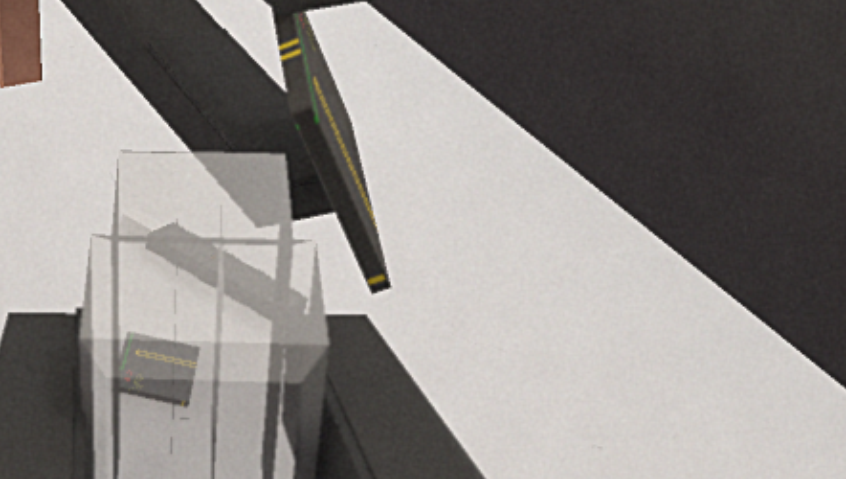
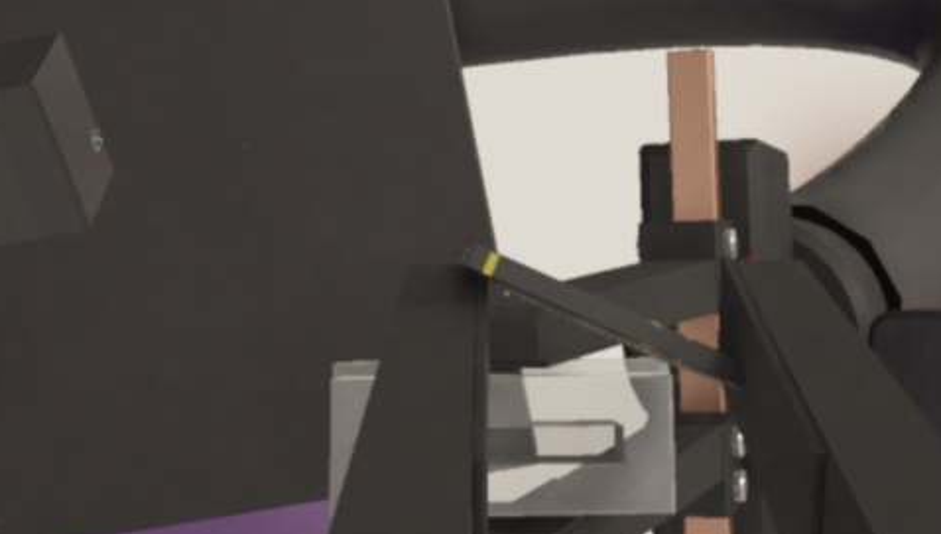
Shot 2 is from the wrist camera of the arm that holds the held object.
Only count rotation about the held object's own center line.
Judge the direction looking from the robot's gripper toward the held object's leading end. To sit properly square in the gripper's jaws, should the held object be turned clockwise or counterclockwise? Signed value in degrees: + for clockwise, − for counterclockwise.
-24.4

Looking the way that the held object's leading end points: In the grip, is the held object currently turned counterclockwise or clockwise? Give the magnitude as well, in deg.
clockwise, 24.4°

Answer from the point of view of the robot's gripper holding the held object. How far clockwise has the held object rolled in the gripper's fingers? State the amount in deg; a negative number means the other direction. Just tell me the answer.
24.4
